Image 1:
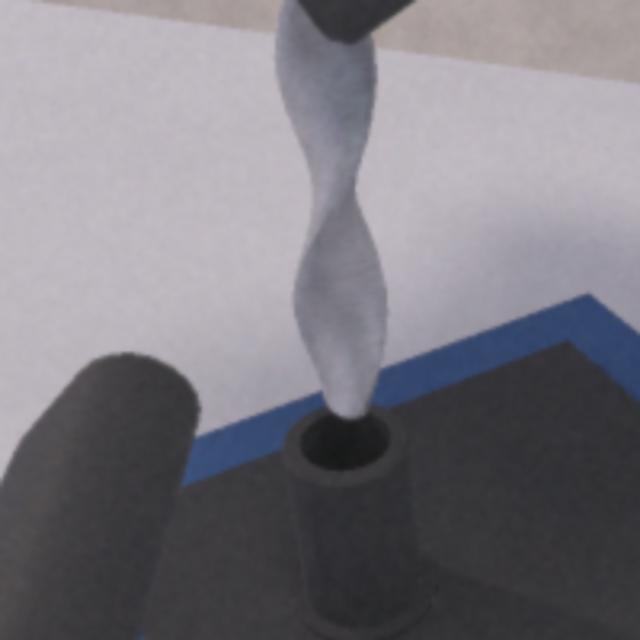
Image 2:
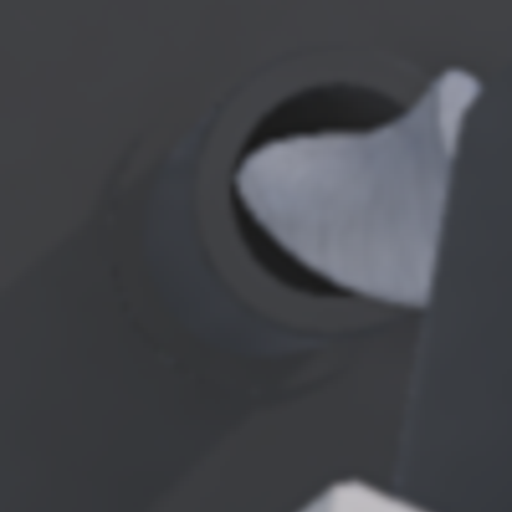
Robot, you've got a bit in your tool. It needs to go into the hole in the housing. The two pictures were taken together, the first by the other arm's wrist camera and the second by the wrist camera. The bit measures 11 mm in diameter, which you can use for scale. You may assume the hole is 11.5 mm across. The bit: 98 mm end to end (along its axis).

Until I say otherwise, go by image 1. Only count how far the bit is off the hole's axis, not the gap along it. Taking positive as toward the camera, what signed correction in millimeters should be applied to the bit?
-1.0 mm

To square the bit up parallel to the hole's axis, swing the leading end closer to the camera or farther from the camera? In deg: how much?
farther, 14°

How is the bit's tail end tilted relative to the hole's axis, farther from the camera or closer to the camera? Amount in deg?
farther, 14°

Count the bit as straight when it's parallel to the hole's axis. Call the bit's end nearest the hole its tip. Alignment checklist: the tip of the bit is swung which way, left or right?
left
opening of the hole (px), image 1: [345, 439]
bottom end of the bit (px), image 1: [346, 399]
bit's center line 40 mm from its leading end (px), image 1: [325, 61]
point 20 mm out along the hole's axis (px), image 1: [329, 306]
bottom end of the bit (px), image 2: [338, 185]
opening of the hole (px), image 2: [337, 188]
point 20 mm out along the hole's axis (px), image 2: [406, 149]
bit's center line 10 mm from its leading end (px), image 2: [415, 187]
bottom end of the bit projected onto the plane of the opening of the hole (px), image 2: [317, 197]
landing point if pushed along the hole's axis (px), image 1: [351, 444]

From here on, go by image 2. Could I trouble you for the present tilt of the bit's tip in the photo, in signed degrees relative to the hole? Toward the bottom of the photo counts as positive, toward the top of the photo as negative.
-5°

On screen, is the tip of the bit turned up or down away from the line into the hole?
up
